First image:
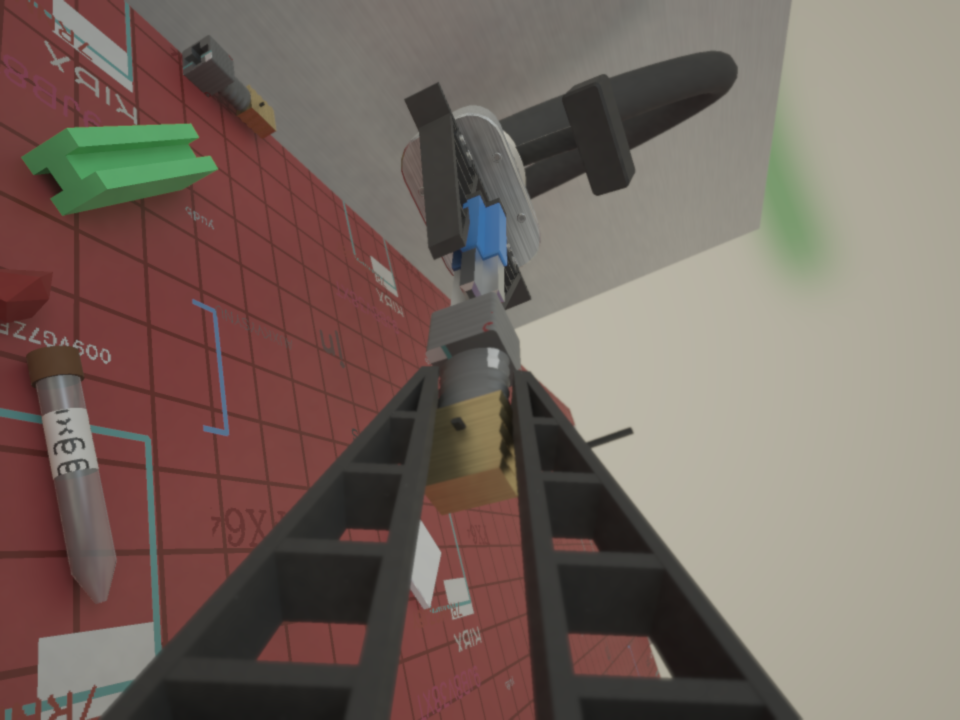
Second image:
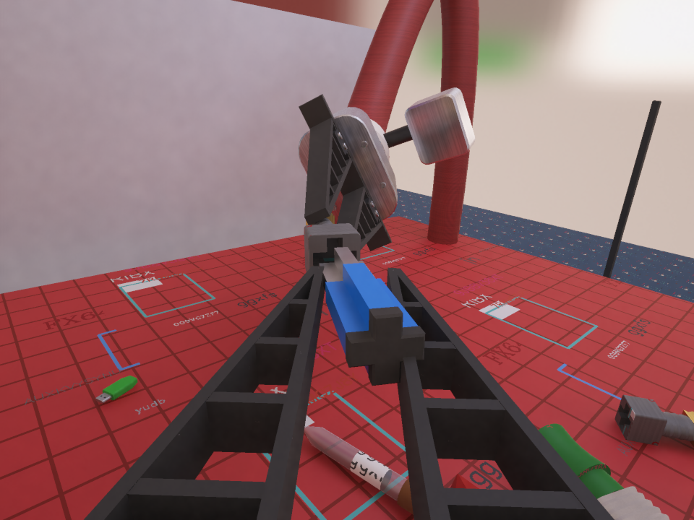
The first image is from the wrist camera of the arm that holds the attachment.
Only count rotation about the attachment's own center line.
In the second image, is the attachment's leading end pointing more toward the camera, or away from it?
Toward
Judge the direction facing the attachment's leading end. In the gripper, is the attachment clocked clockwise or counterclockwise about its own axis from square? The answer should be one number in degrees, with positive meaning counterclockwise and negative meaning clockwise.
-26
